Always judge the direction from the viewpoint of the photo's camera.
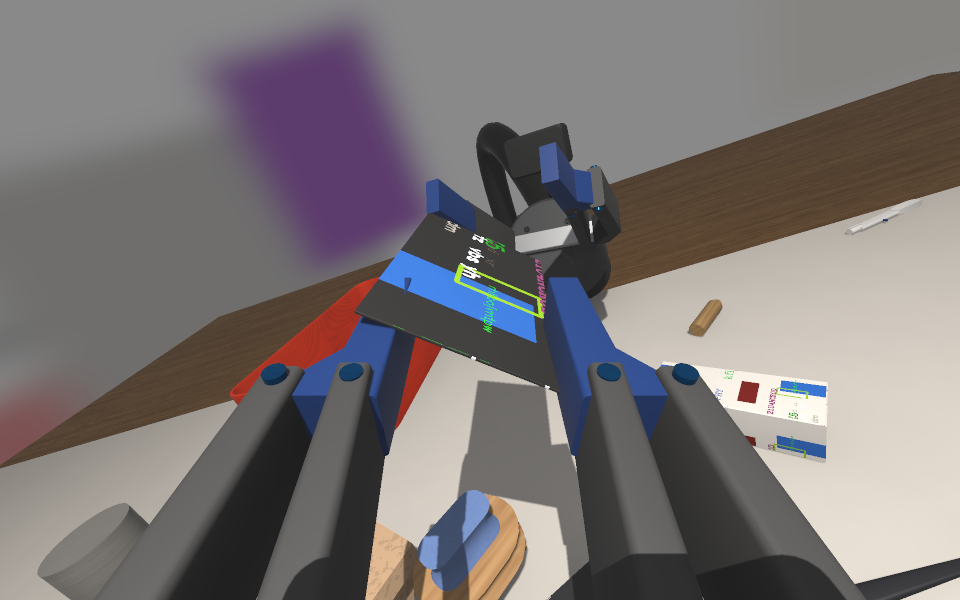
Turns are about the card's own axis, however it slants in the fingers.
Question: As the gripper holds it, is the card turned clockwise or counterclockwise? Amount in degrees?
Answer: 23.1° clockwise

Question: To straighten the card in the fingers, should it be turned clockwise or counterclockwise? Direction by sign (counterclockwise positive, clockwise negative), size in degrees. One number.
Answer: +23.1
